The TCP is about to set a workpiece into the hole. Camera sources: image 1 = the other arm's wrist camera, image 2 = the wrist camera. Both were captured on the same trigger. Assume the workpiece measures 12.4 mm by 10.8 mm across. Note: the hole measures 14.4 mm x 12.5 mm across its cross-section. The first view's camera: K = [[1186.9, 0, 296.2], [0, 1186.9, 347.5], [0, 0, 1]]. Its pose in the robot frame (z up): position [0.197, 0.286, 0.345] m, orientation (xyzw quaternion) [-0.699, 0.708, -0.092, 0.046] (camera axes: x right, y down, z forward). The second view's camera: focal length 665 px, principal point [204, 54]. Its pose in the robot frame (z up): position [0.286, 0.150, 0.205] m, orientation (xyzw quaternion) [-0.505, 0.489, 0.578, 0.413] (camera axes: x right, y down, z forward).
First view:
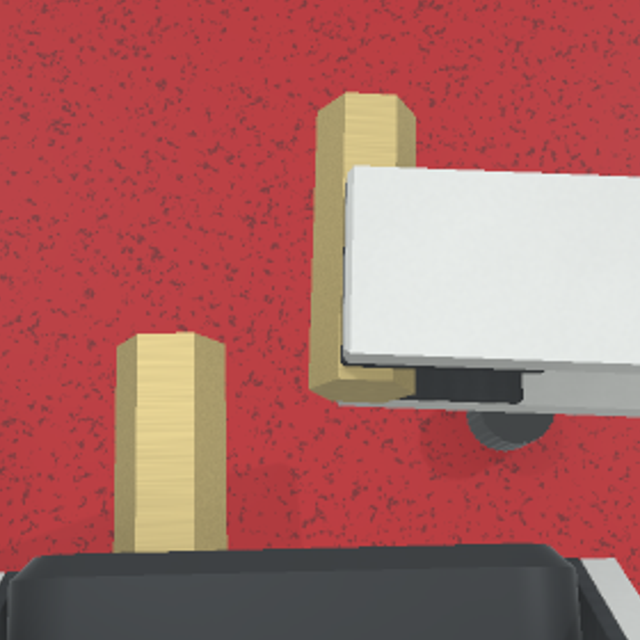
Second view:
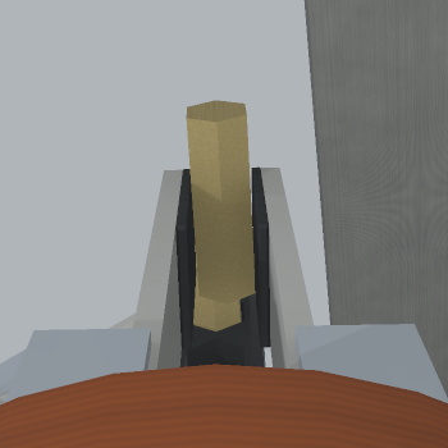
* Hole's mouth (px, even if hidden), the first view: [325, 558]
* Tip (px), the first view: [361, 391]
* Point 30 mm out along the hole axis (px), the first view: [317, 294]
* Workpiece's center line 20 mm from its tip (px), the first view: [364, 231]
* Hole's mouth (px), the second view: [214, 359]
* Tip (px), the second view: [226, 285]
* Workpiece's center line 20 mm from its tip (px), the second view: [221, 190]
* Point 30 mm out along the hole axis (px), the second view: [200, 224]
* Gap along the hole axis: 19.4 mm
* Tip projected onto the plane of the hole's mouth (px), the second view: [235, 374]
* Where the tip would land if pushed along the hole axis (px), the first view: [367, 559]

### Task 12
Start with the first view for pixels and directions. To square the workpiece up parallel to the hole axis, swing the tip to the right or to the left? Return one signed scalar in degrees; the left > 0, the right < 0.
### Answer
-3.2

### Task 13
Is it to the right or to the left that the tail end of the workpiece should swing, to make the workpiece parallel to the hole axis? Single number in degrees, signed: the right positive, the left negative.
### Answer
-3.2

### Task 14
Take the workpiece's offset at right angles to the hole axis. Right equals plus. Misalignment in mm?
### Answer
4.7 mm

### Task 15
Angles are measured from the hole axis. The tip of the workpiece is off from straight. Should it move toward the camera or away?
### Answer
away

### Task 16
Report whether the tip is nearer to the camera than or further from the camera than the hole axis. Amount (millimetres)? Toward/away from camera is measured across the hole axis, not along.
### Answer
4.5 mm further

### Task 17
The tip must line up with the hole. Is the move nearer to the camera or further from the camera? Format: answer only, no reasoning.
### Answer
Nearer

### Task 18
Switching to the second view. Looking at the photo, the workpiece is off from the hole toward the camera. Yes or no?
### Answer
Yes

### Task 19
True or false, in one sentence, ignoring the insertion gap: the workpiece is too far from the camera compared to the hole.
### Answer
False, it is not too far from the camera.

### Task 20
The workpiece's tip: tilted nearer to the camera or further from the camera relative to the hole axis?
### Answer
Further

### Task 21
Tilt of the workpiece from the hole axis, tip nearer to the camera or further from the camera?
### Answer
Further
